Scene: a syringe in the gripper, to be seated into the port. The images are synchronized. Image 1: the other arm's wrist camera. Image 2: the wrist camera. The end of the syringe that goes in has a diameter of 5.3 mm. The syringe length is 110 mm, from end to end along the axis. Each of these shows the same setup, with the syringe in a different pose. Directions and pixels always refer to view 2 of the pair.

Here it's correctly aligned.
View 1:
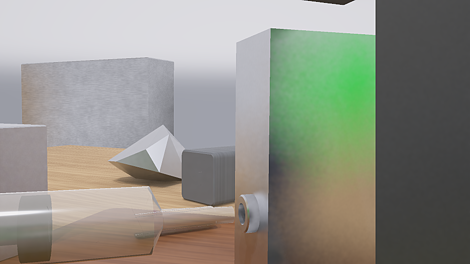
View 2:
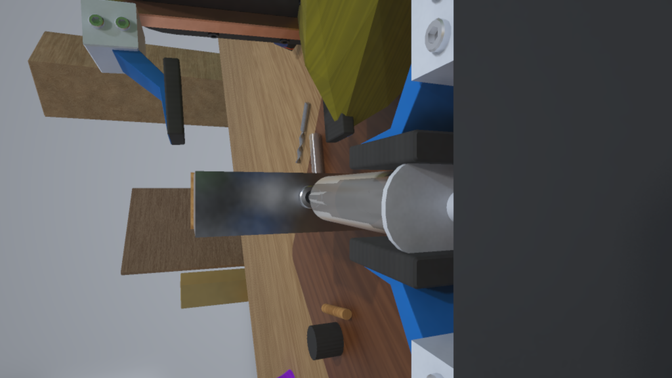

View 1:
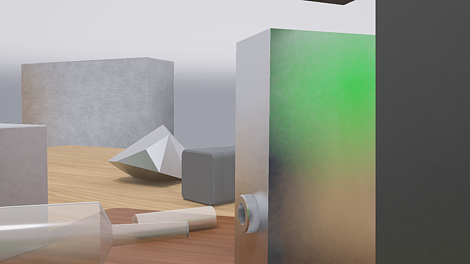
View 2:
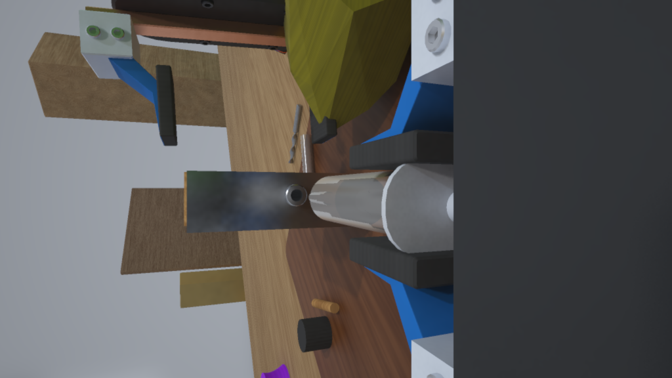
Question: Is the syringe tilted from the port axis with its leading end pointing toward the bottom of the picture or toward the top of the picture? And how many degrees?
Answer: 0°
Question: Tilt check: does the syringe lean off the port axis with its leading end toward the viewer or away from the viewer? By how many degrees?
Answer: 0°
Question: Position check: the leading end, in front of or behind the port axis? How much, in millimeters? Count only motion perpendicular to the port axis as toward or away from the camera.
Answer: behind, 3.4 mm
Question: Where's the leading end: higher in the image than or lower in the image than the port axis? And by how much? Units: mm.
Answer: lower, 0.4 mm
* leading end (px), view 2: (313, 197)

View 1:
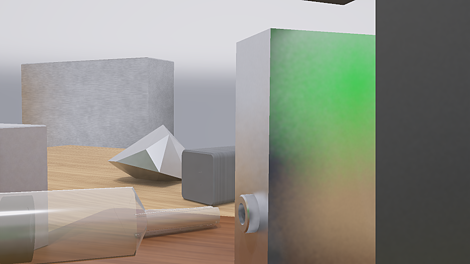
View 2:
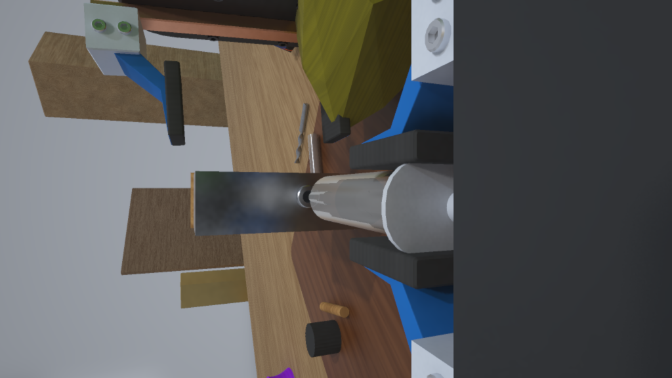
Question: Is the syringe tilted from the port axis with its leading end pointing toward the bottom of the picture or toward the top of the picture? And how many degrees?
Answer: 0°
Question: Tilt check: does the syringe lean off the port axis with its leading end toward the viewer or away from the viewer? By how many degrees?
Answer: 0°
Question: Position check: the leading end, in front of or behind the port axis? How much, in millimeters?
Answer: in front, 0.1 mm
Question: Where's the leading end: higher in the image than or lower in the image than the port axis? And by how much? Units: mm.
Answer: 0.0 mm
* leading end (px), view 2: (313, 197)

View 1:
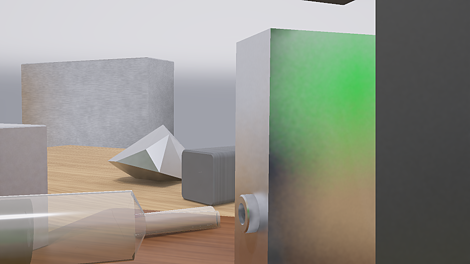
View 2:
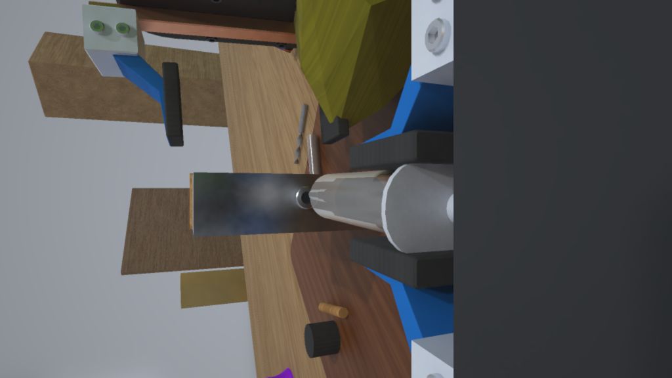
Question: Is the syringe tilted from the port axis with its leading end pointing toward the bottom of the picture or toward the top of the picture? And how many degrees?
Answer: up, 1°
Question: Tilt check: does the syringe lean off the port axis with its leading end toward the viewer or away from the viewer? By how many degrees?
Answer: 0°
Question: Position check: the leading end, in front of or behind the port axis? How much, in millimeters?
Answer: behind, 0.5 mm
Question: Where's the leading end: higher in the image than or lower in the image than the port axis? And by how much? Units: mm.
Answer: higher, 1.6 mm
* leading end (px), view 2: (313, 194)
